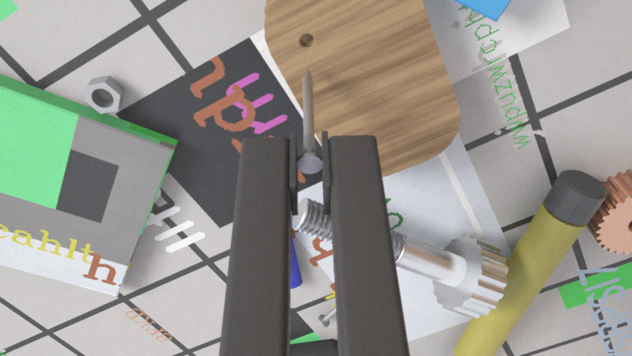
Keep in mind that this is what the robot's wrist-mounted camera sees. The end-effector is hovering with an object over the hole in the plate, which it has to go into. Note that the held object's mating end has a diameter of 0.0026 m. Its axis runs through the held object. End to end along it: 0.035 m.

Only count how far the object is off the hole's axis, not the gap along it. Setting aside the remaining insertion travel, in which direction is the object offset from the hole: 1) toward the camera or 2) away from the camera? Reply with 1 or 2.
2

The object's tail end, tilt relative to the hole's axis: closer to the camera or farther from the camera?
farther

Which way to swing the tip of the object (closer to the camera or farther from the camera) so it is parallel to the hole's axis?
farther
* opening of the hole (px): (307, 41)
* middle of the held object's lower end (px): (307, 69)
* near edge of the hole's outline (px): (307, 34)
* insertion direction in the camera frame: [-0.03, -0.59, 0.80]
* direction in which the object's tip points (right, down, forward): [-0.03, -0.74, 0.67]
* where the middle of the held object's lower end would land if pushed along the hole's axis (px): (307, 65)
